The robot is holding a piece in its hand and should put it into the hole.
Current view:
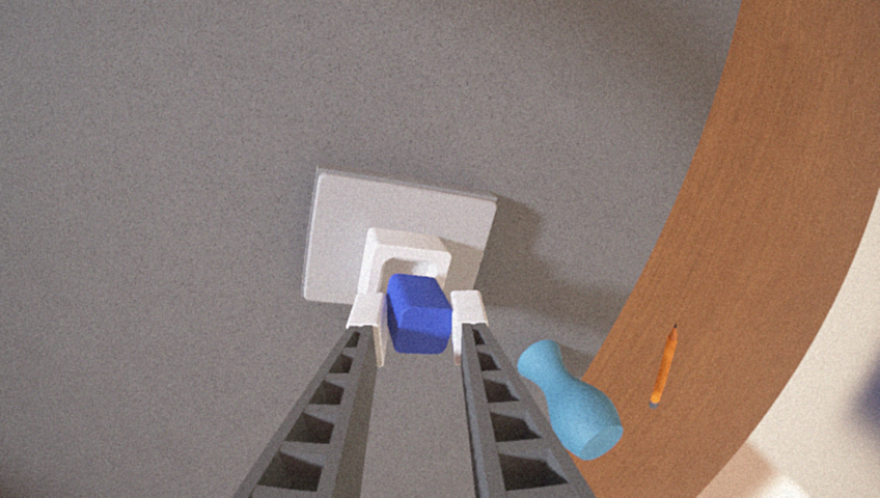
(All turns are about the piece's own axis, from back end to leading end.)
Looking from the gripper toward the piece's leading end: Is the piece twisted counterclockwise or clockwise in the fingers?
clockwise
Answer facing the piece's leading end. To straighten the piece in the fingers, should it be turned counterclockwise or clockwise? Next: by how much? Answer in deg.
clockwise, 15 degrees
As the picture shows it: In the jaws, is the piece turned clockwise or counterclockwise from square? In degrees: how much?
clockwise, 15 degrees
